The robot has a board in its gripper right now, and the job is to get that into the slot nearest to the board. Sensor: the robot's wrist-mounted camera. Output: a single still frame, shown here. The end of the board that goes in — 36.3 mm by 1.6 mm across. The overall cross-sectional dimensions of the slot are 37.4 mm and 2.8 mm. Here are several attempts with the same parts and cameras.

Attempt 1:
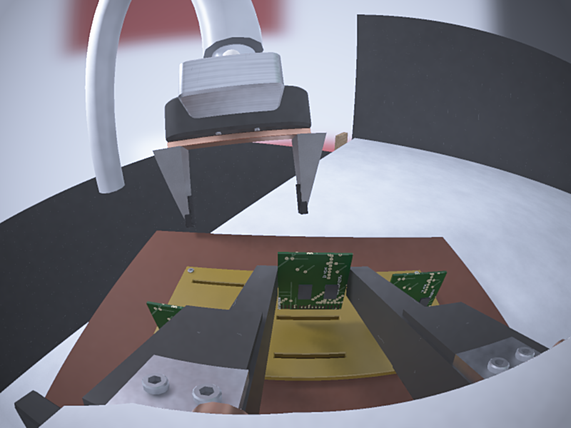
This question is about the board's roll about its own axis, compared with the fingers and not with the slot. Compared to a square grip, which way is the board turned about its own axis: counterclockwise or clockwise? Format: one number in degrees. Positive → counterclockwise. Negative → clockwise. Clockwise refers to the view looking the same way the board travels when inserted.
0
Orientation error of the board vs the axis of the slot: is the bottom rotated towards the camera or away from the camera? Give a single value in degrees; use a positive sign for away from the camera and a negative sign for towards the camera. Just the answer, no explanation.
0
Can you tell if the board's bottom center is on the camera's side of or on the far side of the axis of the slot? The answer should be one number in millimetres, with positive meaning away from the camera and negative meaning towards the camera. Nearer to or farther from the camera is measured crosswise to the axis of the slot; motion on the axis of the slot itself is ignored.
0.0
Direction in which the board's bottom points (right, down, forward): [-0.01, 0.89, 0.46]

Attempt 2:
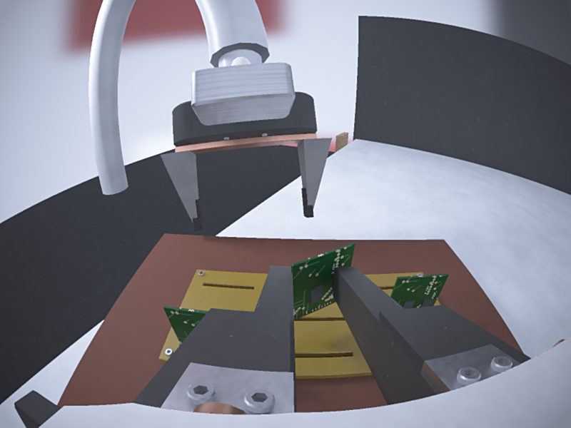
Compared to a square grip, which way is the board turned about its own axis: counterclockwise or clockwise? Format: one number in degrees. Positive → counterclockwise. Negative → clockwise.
29
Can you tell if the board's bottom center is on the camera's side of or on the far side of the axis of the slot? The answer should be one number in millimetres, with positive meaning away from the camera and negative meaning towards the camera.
-4.0
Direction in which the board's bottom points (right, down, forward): [0.00, 0.89, 0.46]

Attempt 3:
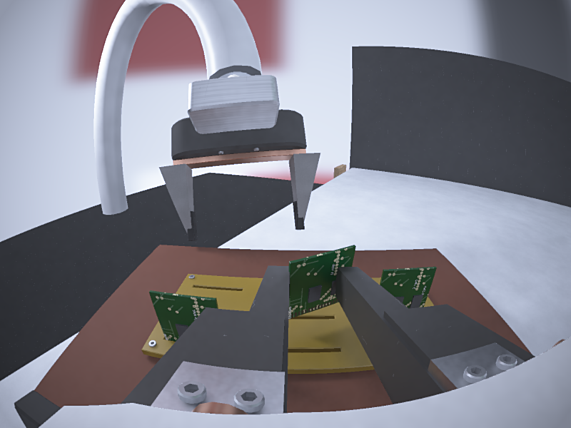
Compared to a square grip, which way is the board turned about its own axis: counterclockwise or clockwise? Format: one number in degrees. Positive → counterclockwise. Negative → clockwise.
24
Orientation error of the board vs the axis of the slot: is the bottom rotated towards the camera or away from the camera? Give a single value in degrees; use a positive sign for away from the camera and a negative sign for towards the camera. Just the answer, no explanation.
8
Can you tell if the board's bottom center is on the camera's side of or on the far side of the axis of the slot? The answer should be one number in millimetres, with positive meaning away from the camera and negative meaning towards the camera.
-4.1
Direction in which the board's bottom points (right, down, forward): [-0.01, 0.89, 0.46]

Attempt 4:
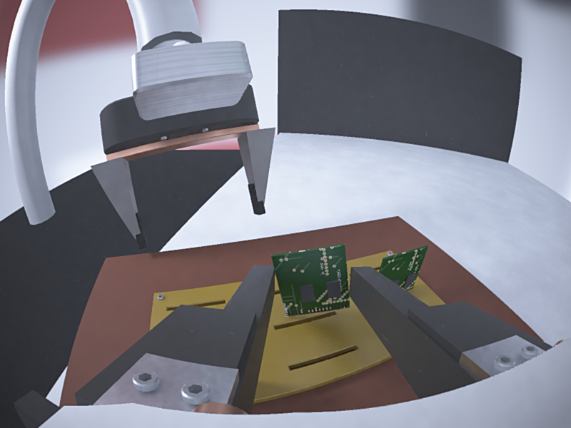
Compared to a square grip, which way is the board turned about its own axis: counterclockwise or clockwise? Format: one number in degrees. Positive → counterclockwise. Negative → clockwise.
-1
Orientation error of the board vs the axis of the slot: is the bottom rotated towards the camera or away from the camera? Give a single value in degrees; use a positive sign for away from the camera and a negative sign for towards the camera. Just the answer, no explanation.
-7
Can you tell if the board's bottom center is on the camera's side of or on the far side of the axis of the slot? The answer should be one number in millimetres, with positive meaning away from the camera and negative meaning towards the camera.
2.9
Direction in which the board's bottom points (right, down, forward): [0.18, 0.93, 0.31]

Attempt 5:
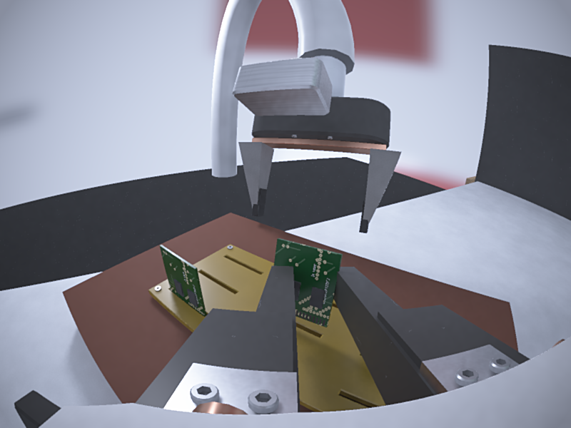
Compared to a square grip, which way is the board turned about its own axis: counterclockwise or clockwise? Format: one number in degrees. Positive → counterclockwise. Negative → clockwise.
-30
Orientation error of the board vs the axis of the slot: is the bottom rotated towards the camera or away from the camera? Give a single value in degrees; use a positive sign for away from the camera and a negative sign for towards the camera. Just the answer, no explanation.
-18
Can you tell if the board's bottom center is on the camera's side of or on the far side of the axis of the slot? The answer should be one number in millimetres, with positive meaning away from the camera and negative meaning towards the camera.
-2.0
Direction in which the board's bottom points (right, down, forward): [-0.13, 0.99, 0.11]

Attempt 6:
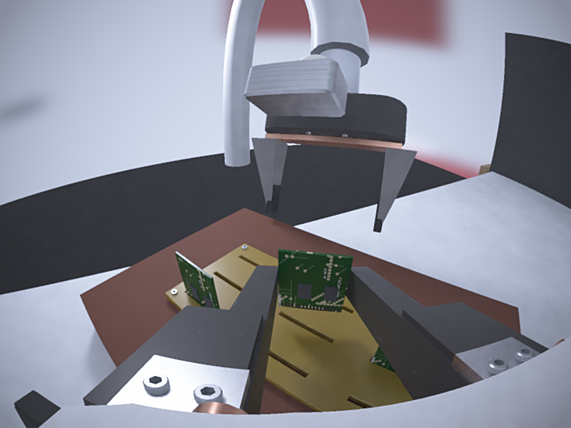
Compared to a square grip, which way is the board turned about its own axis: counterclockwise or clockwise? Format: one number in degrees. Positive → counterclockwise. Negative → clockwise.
-8
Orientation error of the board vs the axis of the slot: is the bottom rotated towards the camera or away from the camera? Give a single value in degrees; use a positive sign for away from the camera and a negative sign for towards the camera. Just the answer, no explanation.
0
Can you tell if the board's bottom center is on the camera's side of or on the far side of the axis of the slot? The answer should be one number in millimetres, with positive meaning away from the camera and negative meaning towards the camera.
4.8
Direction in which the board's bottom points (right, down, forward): [-0.01, 0.89, 0.46]

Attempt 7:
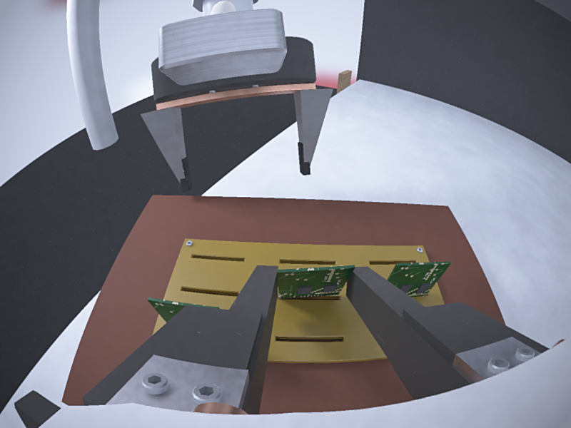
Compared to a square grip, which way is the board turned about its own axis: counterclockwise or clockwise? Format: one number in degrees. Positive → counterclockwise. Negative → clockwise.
5
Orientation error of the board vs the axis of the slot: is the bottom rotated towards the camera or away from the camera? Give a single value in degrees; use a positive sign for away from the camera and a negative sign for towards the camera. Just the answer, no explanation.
11
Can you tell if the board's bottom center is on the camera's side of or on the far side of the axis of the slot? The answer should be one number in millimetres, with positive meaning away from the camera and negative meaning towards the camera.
0.3
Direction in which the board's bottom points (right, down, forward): [-0.01, 0.60, 0.80]

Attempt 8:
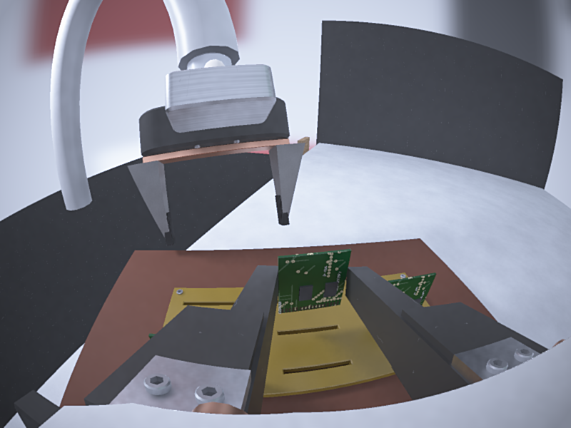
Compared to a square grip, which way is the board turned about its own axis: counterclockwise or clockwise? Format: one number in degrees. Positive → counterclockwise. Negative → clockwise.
11
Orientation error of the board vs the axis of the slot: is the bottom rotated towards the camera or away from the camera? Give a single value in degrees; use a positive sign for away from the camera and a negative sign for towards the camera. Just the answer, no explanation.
2
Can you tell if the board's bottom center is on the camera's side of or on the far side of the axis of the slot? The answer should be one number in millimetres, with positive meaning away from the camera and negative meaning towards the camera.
3.5
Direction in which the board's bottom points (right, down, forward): [-0.01, 0.89, 0.46]
